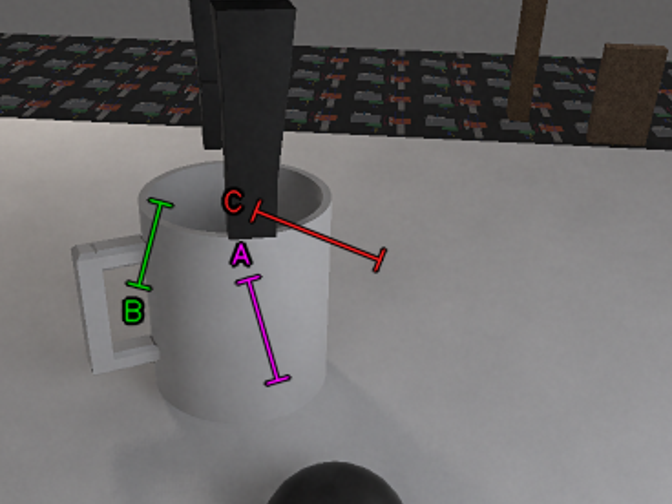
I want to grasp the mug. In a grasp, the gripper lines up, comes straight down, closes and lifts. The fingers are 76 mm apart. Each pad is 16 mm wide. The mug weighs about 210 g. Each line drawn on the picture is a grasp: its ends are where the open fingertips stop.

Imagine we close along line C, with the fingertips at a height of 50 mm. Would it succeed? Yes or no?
No
